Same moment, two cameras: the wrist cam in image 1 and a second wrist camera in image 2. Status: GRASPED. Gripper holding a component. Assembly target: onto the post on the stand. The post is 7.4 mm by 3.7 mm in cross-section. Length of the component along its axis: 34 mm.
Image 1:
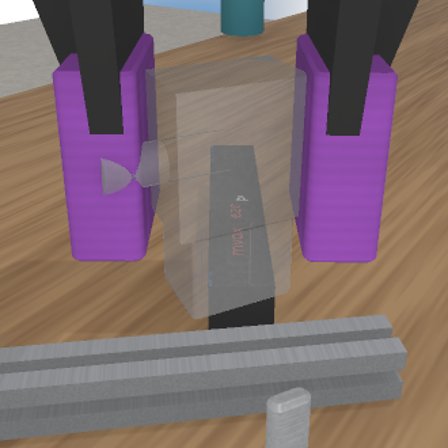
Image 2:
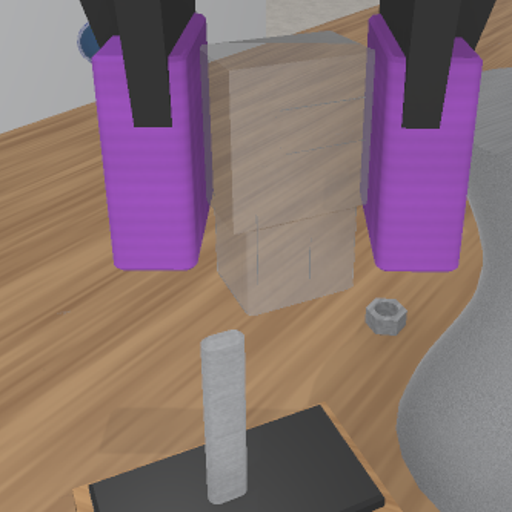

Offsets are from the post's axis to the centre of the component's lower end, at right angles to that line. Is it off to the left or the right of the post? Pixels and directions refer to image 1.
left
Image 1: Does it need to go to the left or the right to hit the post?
right
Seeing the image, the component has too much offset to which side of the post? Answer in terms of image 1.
The left
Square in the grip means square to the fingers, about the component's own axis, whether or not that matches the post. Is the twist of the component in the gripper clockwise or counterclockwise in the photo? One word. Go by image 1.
counterclockwise
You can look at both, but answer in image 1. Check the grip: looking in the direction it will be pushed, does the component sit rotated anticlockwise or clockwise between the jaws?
It sits rotated anticlockwise between the jaws.
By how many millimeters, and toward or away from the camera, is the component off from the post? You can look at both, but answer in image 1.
6.3 mm away from the camera.
